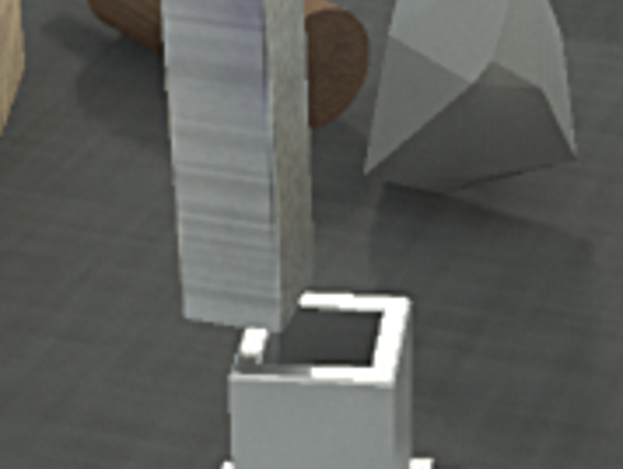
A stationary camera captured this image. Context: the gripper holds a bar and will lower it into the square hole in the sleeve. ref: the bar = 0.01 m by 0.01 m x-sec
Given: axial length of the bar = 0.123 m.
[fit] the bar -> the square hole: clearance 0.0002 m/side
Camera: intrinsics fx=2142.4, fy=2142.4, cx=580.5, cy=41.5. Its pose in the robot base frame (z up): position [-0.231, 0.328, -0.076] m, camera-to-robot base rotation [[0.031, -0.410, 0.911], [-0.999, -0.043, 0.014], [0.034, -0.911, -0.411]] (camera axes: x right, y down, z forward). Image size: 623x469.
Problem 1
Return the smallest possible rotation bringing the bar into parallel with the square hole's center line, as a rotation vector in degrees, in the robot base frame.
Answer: [0, 4, 0]
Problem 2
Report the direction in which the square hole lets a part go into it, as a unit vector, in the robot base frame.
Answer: [0.00, 0.00, -1.00]
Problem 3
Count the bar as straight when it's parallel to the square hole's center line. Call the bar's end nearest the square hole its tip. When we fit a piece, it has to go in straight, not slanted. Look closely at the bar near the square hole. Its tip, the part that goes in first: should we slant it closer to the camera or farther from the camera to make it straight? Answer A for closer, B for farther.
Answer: A
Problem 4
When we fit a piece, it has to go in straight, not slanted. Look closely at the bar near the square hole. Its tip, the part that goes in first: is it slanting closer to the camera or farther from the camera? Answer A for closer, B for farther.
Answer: B
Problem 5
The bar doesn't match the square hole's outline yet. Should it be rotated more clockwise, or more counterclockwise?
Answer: It should be rotated more counterclockwise.
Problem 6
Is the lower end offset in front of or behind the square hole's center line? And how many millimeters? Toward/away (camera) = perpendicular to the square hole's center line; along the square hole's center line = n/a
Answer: behind, 1 mm
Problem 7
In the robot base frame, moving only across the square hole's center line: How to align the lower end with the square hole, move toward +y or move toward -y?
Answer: -y
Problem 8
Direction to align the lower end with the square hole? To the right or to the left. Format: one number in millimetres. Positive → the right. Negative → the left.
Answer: 7
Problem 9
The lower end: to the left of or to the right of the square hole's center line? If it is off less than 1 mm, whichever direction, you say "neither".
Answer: left
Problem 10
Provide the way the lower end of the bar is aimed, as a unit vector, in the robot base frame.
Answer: [0.07, 0.00, -1.00]
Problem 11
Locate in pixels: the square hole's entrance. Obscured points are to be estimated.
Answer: x=322, y=335
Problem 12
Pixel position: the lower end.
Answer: x=249, y=296
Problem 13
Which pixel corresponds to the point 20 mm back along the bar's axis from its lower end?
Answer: x=240, y=115
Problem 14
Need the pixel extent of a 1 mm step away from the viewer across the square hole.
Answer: 5.5
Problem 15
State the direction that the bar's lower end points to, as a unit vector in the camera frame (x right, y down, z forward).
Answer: [-0.03, 0.88, 0.47]
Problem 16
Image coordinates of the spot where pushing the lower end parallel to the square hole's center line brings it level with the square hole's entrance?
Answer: x=251, y=330
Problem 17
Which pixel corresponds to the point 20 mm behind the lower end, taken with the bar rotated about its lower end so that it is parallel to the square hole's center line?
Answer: x=243, y=109
